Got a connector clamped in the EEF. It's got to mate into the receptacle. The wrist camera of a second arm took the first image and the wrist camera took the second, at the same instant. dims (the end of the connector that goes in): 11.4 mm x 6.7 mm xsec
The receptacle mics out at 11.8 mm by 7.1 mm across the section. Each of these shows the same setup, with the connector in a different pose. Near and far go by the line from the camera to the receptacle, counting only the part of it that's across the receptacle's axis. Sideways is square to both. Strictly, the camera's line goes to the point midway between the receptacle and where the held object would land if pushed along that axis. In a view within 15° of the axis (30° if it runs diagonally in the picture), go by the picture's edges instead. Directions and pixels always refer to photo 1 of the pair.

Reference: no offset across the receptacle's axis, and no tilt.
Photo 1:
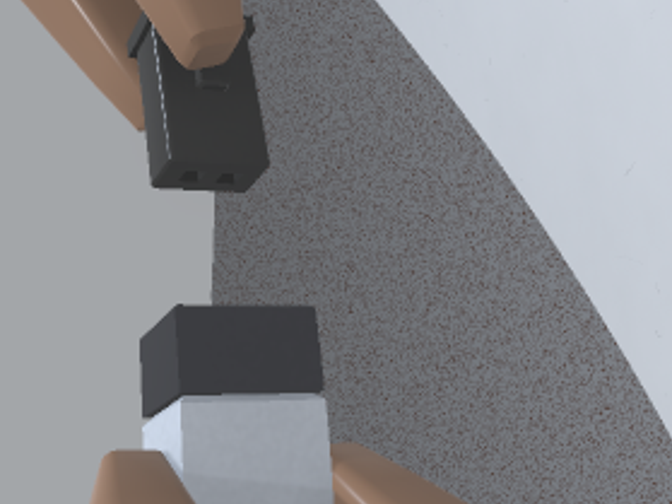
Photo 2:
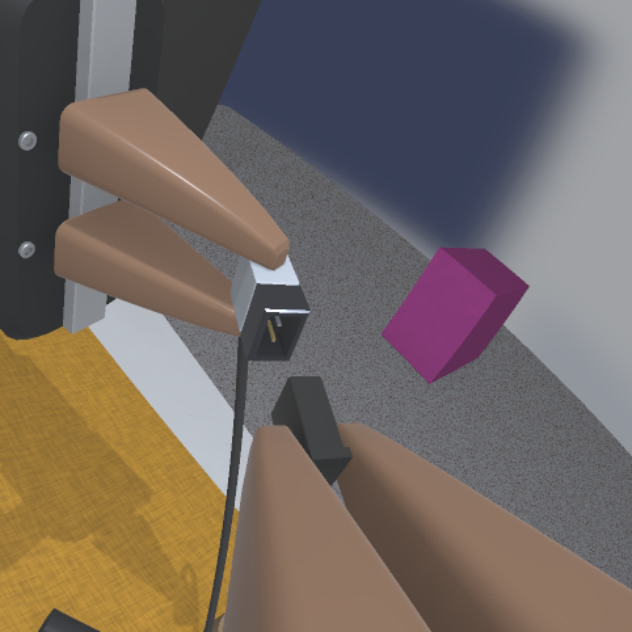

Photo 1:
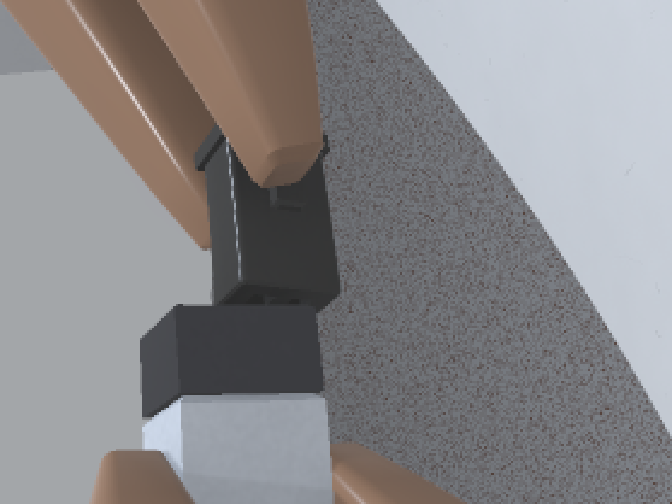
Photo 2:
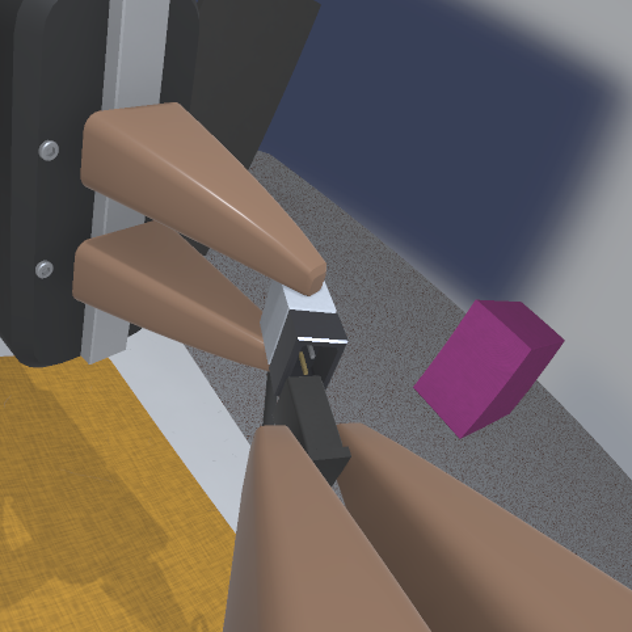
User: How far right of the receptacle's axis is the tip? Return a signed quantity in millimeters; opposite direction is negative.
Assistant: 5

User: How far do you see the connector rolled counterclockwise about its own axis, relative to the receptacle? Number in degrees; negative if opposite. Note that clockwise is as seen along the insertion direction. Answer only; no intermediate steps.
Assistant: 3.3

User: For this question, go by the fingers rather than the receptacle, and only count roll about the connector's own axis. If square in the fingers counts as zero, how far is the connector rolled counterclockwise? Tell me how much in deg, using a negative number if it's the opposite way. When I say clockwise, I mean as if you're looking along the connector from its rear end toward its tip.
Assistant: 3.3

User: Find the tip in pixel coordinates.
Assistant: [278, 302]

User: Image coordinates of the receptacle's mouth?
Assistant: [225, 321]

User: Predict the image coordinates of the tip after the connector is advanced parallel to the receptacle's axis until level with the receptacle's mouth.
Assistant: [279, 316]
